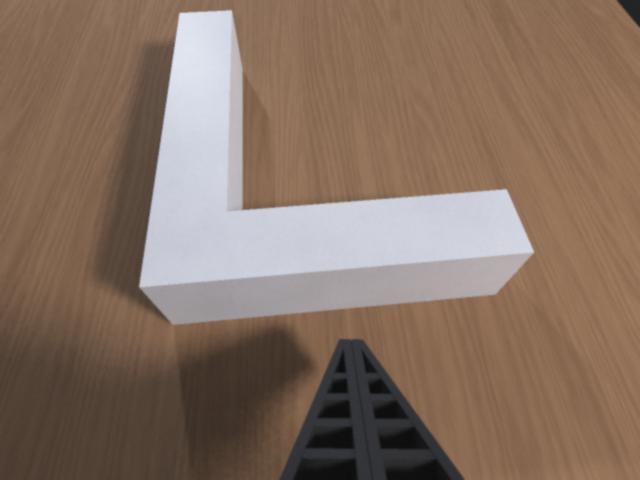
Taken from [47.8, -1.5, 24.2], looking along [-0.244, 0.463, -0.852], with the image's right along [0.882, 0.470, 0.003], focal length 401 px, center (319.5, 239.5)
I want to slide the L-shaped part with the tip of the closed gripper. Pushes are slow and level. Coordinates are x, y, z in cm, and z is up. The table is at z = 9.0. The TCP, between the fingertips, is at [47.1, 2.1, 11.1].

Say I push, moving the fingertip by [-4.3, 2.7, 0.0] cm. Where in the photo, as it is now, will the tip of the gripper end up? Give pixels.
[279, 243]

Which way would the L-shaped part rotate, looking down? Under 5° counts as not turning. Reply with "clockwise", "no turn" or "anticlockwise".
no turn

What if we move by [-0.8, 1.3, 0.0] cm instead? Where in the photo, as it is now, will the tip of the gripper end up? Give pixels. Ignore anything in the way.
[344, 316]

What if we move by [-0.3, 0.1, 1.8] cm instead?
[345, 334]
